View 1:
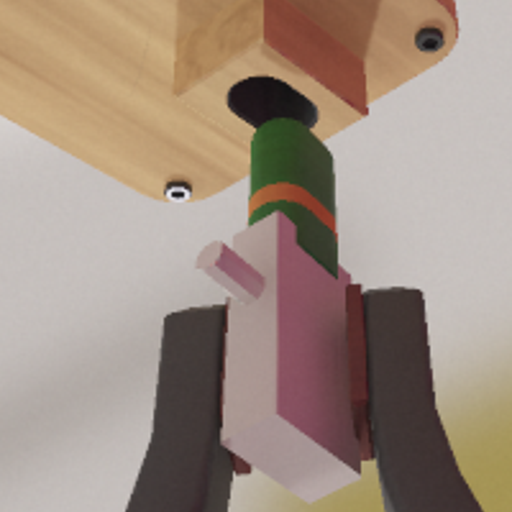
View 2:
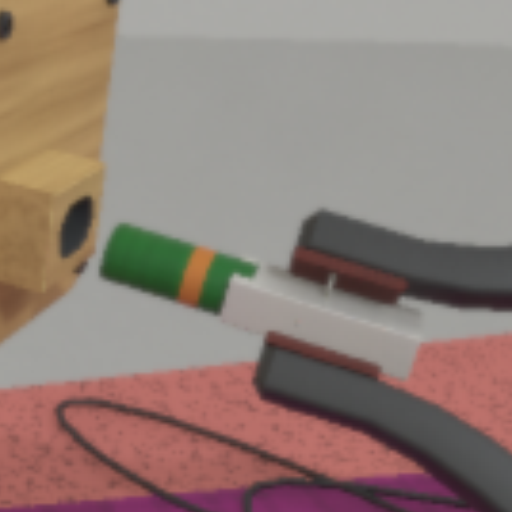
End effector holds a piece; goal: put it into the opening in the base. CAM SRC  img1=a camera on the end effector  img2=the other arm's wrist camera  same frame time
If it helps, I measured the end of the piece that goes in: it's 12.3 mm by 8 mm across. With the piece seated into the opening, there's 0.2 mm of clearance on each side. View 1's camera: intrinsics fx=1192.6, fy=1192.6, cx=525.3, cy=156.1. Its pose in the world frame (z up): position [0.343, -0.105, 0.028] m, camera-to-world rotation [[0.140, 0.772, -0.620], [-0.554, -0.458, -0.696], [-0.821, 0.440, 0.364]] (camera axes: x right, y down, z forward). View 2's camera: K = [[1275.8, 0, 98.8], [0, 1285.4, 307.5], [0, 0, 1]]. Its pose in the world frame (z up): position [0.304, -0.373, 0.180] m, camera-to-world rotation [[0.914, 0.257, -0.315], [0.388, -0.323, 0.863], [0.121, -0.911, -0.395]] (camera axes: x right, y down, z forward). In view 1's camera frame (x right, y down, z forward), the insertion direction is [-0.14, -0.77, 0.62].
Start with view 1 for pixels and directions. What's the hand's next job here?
Swing the piece's tail end 10 degrees farther from the camera, pivoting on its tip. Roll it 5 degrees counterclockwise, as seen from its tail end. Move the piece 2.5 mm left and 0.6 mm closer to the camera. Then push it straight in.
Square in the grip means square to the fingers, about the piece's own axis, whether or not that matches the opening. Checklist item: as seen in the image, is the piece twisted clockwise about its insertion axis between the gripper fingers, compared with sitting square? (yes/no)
No
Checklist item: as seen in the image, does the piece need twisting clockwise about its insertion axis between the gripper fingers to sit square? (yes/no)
Yes
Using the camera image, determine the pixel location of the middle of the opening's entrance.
x=273, y=107
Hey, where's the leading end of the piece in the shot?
x=293, y=150
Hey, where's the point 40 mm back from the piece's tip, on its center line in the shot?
x=293, y=392
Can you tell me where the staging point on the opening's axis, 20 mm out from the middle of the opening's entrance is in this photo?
x=274, y=227
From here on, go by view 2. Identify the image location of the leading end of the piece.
x=110, y=249
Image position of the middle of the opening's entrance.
x=76, y=226
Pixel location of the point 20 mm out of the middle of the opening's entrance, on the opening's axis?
x=194, y=257
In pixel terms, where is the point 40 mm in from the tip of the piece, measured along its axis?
x=358, y=328
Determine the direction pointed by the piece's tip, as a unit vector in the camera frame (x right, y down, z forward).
[-0.94, -0.30, 0.15]
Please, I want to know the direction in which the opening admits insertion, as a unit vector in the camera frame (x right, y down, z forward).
[-0.91, -0.26, 0.31]
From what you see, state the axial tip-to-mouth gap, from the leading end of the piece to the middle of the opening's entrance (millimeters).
7.0 mm
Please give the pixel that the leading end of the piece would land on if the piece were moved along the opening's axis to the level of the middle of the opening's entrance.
x=69, y=238
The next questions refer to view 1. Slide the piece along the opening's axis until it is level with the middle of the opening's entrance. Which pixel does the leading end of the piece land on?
x=292, y=110
